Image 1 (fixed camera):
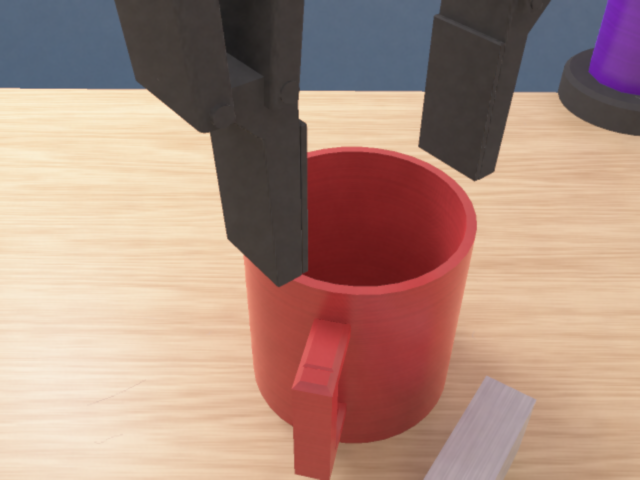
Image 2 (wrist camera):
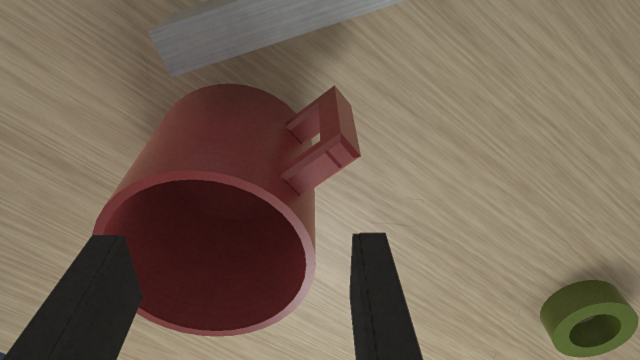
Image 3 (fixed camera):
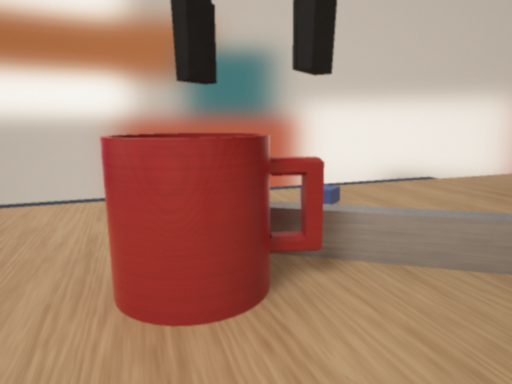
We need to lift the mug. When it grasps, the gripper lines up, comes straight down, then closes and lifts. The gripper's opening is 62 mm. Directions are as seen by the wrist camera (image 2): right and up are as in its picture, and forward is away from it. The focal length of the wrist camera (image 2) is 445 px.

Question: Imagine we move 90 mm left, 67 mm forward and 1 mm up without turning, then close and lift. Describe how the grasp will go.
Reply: A finger hits the mug on the way in.

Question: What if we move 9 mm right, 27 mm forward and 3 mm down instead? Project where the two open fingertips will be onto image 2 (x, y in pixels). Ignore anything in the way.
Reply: [193, 261] and [371, 259]

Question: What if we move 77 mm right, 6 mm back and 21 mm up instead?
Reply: [407, 194] and [631, 192]

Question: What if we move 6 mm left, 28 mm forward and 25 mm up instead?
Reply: [150, 179] and [327, 177]

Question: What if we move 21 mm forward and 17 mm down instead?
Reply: [161, 307] and [346, 304]

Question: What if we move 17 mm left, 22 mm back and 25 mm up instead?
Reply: [25, 182] and [287, 180]

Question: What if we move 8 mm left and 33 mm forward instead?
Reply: [149, 249] and [321, 247]

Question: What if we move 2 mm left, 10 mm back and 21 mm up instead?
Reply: [112, 194] and [345, 192]
